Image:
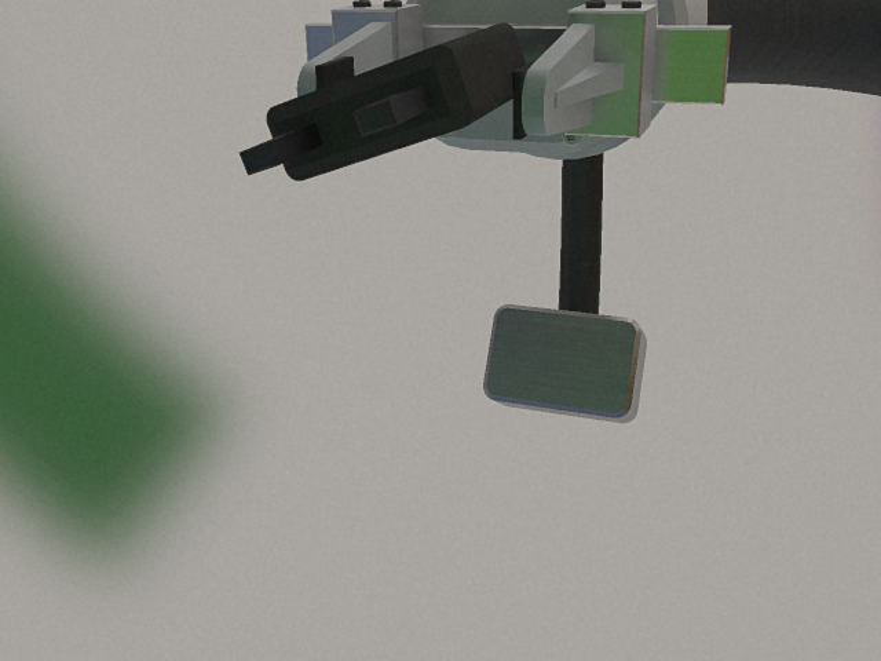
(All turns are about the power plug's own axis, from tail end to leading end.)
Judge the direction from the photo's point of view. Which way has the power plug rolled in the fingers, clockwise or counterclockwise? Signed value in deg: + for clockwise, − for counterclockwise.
-19
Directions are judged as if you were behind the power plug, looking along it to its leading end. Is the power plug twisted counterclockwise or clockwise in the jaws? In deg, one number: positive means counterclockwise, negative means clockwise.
-19
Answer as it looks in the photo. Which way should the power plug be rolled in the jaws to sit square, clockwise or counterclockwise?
clockwise
